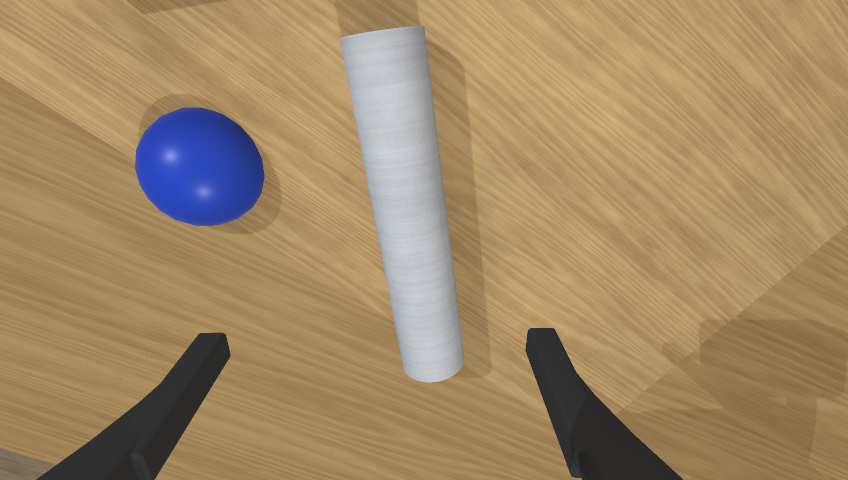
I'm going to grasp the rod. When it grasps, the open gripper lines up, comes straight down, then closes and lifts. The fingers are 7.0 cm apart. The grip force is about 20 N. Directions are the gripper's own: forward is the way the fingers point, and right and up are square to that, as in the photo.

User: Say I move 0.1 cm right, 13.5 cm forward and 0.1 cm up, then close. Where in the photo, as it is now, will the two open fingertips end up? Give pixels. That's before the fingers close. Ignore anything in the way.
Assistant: [334, 181] and [469, 180]

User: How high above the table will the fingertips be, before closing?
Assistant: 1.2 cm

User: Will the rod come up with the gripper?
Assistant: Yes

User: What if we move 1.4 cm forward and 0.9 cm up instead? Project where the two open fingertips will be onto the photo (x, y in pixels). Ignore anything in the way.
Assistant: [243, 281] and [516, 277]

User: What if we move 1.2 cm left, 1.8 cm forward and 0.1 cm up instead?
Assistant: [211, 301] and [469, 297]

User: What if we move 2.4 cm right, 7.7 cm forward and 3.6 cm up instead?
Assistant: [359, 131] and [549, 130]

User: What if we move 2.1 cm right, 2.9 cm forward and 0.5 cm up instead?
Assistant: [337, 268] and [576, 264]
